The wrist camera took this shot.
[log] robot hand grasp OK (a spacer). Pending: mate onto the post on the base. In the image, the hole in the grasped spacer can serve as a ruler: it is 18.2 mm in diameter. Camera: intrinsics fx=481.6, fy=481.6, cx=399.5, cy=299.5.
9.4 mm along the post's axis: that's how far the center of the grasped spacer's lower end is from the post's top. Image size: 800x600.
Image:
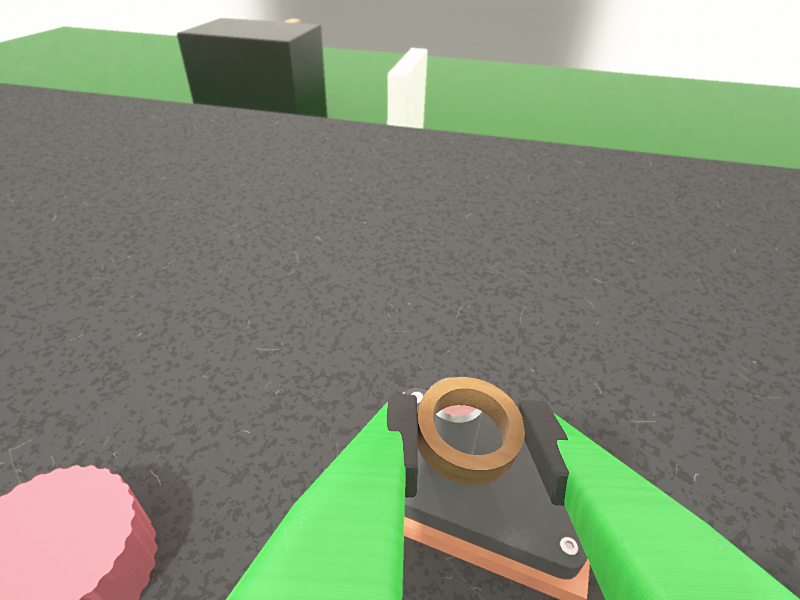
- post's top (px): (456, 395)
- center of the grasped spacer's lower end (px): (465, 436)
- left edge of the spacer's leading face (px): (415, 423)
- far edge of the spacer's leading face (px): (471, 395)
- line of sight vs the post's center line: 39.9°
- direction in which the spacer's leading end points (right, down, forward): [-0.10, 0.74, 0.67]
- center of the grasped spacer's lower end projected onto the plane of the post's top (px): (461, 457)
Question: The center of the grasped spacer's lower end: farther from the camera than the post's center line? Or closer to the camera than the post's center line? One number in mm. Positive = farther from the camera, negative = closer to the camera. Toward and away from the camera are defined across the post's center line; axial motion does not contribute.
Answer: -19.7
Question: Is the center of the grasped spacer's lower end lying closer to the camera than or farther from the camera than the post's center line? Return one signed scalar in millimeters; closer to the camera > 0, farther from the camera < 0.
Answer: 19.7
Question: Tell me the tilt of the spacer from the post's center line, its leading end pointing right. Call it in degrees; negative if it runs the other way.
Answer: -4.7
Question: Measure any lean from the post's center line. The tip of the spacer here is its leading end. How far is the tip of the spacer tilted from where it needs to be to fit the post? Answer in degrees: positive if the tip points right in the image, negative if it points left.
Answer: -4.7°
